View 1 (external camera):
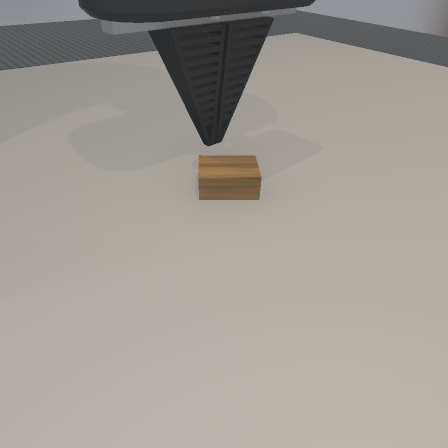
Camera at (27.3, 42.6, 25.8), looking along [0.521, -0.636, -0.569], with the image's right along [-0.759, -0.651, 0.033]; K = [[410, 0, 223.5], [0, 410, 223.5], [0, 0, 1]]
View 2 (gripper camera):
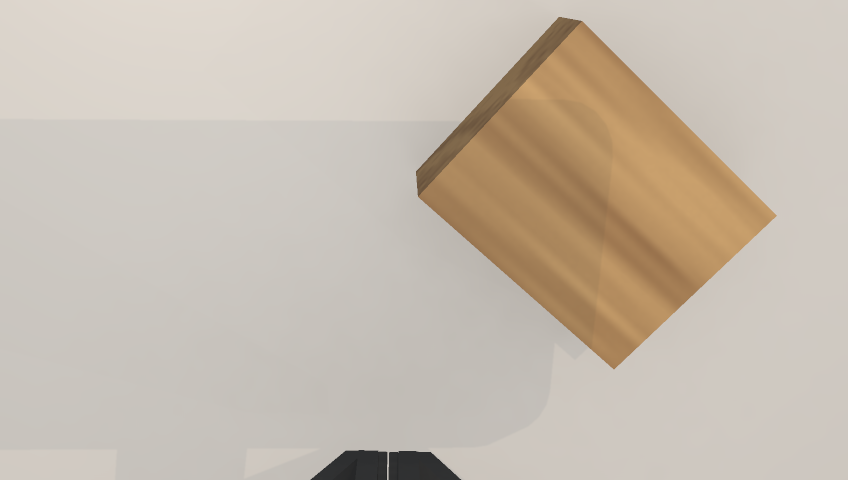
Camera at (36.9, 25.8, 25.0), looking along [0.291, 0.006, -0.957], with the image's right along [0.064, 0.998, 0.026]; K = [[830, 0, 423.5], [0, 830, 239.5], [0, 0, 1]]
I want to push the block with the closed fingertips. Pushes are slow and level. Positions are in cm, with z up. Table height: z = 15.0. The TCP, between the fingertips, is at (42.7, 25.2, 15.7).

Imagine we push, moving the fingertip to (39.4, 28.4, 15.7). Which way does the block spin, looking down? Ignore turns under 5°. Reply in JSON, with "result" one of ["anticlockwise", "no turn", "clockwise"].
{"result": "anticlockwise"}

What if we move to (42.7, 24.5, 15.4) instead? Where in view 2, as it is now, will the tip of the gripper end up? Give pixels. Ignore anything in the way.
(340, 456)
